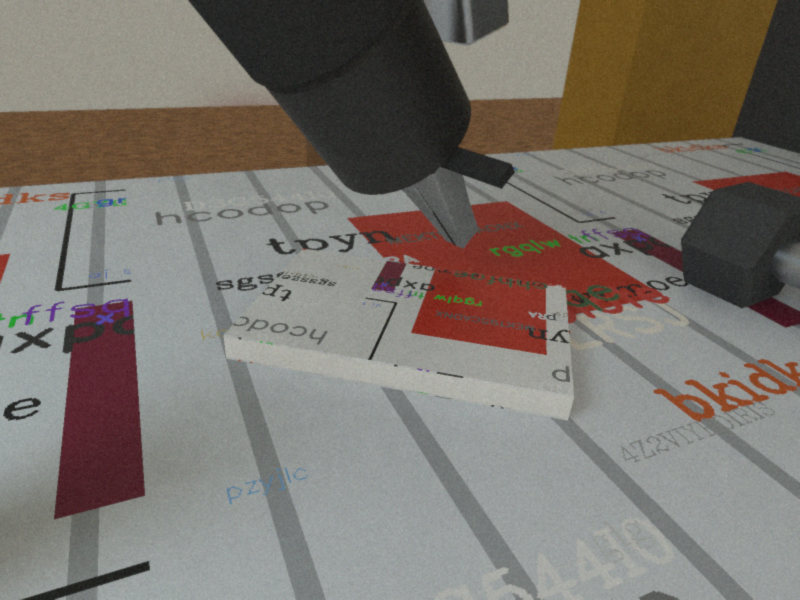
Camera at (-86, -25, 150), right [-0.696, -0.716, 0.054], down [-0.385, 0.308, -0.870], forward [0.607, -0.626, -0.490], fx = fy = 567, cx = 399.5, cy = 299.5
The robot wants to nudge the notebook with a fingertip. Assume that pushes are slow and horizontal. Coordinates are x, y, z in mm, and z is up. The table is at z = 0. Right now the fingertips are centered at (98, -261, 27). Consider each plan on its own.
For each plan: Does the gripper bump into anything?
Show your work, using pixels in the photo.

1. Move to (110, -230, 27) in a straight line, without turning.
Path of the gripper's tip: (462, 235) to (408, 242)
Height above the table: 27 mm to 27 mm
Nothing is in the way.
Answer: No.

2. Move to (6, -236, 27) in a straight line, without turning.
Path of the gripper's tip: (462, 235) to (586, 315)
Height above the table: 27 mm to 27 mm
Nothing is in the way.
Answer: No.
